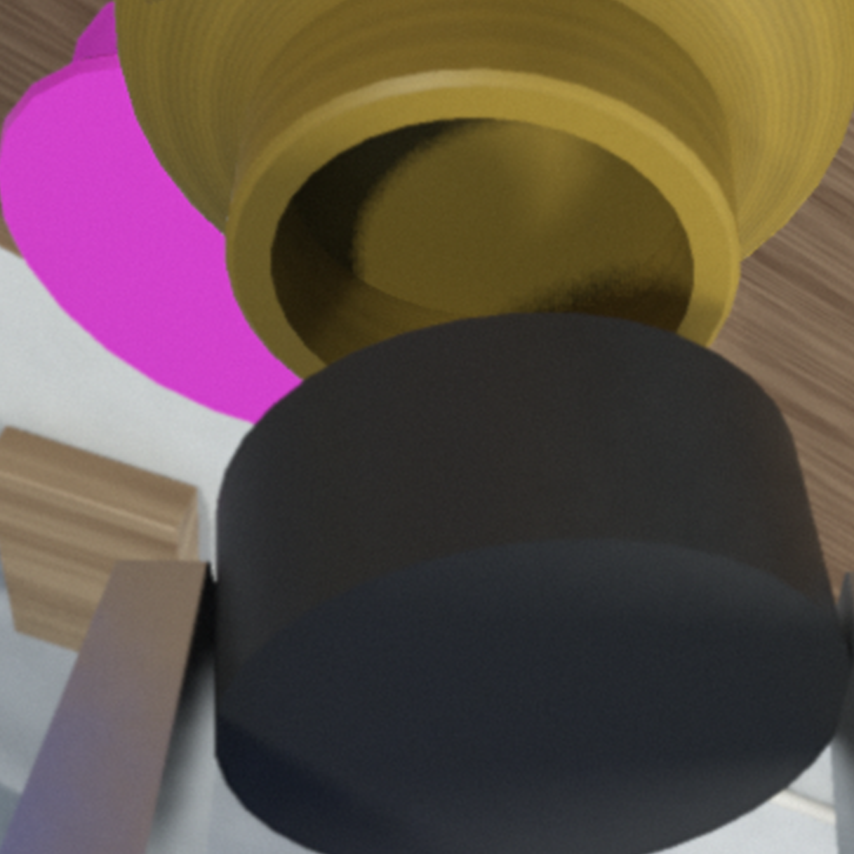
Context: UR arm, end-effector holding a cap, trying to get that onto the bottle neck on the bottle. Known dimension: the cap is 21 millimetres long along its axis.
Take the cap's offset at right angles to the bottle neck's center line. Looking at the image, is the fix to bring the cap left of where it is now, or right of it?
The fix is to bring it left.

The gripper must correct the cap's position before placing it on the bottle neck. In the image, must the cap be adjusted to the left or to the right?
To the left

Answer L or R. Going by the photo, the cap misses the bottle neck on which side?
R

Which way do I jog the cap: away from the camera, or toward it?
toward

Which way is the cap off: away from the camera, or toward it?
away

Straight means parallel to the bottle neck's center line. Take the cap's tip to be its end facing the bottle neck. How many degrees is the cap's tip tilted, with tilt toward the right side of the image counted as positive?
-6.7°

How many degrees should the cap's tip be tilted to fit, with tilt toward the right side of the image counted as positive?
6.7°

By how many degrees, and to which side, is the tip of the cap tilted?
6.7° to the left
